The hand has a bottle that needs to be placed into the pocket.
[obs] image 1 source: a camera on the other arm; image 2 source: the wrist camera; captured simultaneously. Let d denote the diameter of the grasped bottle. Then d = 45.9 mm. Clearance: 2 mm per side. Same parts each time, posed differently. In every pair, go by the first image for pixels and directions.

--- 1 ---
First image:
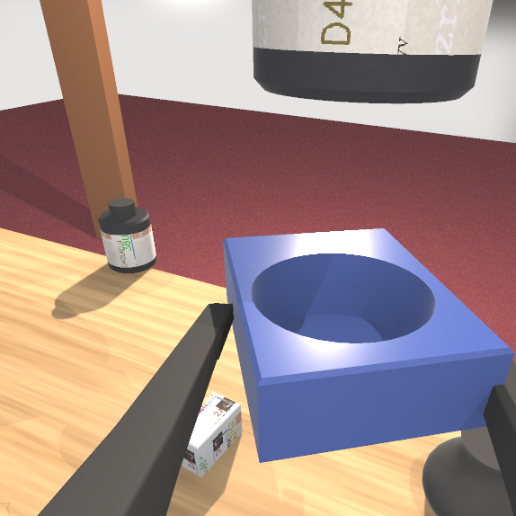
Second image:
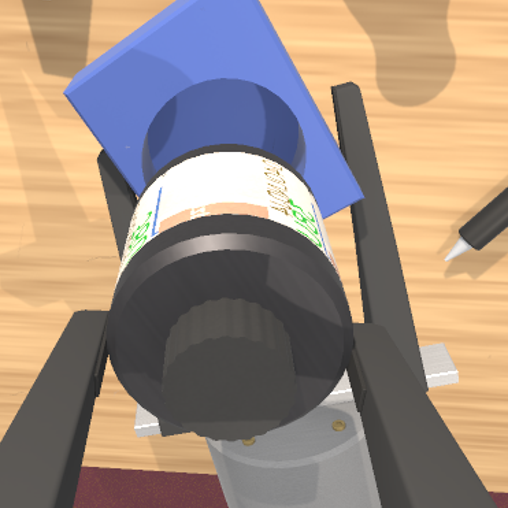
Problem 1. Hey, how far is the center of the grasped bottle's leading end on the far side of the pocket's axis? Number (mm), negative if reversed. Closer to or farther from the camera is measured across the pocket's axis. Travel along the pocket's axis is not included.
0.0

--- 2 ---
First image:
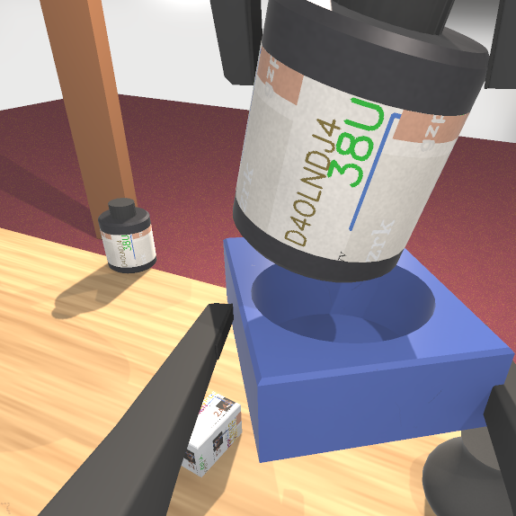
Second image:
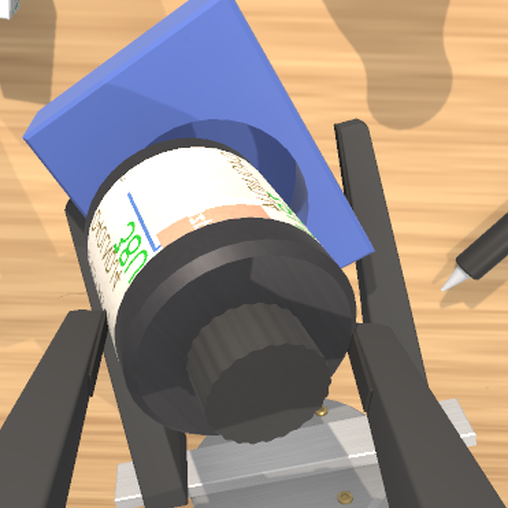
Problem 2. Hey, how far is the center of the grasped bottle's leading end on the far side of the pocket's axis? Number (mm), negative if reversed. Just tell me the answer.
5.5
